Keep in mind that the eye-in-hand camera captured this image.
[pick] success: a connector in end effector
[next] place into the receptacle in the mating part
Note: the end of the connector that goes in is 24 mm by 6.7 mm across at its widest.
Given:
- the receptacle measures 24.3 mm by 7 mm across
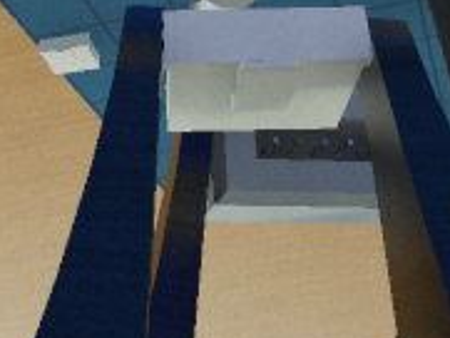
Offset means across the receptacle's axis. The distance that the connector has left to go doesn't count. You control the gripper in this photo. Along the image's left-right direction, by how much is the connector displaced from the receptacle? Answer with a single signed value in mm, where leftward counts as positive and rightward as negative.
+16.6 mm
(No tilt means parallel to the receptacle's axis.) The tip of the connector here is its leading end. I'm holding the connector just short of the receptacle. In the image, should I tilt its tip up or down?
Up
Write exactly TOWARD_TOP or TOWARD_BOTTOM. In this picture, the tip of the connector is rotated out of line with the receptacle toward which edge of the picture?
TOWARD_BOTTOM
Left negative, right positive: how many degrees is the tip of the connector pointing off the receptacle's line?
8°
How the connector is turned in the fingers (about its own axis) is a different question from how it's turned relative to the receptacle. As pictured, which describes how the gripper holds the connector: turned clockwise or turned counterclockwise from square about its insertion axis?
It's held turned counterclockwise from square.
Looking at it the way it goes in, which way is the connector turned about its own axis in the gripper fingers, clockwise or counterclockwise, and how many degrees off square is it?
5° counterclockwise
